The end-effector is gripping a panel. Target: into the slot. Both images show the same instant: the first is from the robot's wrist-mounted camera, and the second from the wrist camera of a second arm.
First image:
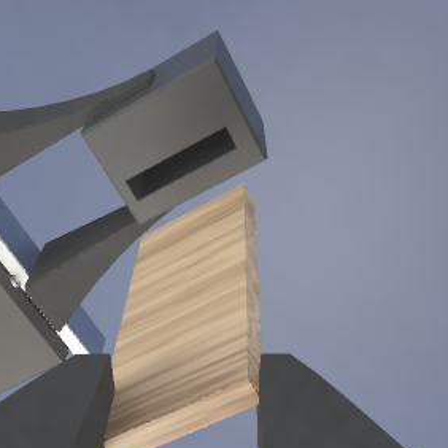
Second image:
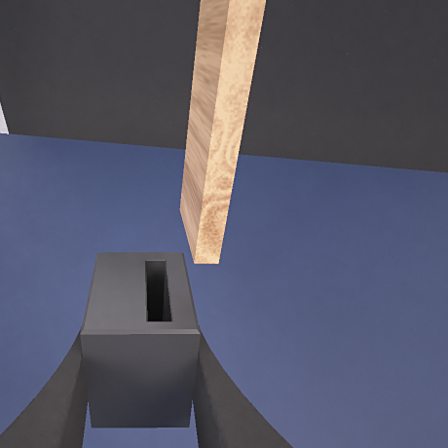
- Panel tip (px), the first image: (197, 219)
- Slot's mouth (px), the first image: (180, 165)
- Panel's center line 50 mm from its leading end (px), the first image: (188, 302)
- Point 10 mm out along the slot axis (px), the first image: (179, 175)
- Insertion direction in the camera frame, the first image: [-0.01, -0.57, 0.82]
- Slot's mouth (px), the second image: (157, 286)
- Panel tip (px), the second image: (196, 233)
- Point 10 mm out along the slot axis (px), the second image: (158, 262)
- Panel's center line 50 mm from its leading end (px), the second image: (221, 47)
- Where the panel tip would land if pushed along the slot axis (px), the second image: (191, 286)
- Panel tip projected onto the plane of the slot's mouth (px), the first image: (199, 195)
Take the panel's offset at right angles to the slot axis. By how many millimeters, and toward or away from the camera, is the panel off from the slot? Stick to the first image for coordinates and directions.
9.3 mm away from the camera.
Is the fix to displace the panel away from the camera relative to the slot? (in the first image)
No
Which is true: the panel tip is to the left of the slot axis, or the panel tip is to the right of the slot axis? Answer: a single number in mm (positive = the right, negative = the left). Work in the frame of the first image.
+7.6
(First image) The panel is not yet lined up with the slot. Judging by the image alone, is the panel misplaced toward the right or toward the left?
Toward the right
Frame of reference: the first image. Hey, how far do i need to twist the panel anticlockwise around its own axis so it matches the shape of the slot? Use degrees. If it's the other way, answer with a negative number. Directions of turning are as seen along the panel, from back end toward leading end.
-1
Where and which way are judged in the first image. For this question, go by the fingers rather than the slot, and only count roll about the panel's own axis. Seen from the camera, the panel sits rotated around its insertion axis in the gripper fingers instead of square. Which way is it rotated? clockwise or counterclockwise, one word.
counterclockwise
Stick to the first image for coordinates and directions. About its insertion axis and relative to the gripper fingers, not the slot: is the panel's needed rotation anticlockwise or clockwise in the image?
clockwise
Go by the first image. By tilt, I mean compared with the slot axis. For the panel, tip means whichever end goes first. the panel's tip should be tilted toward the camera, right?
no
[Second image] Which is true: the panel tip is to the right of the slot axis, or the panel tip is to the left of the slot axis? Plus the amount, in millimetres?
Right, 11.9 mm
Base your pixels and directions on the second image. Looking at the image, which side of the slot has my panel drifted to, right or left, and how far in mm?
Right, 11.9 mm
